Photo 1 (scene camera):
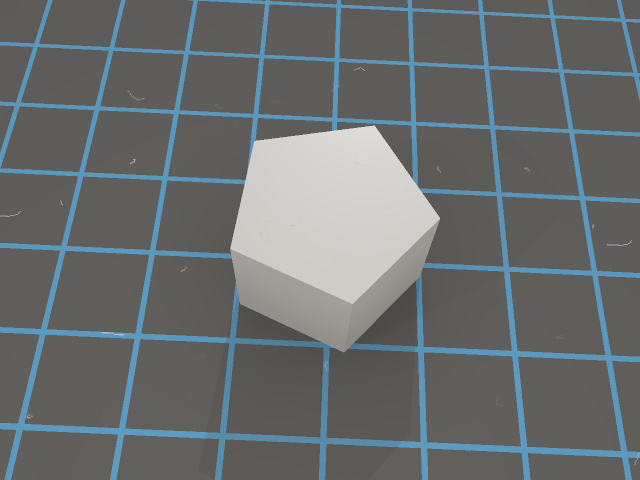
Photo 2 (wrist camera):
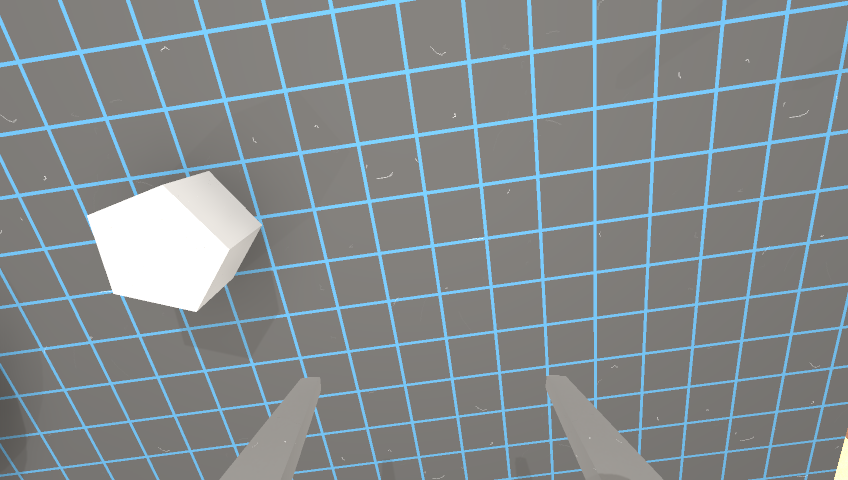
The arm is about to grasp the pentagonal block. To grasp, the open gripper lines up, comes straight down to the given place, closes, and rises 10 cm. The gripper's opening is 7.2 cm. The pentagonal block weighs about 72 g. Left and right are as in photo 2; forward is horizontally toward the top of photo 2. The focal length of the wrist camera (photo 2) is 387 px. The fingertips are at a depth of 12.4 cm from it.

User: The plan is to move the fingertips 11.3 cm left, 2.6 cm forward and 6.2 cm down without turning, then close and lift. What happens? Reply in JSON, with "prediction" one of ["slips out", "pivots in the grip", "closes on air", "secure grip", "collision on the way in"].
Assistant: {"prediction": "secure grip"}

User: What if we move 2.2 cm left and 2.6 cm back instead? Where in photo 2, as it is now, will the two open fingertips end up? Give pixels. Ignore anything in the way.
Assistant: (261, 446) and (473, 444)

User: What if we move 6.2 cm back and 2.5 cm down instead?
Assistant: (346, 462) and (513, 460)

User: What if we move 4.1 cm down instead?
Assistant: (343, 316) and (515, 315)

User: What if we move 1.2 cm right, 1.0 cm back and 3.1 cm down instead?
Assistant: (370, 351) and (548, 350)
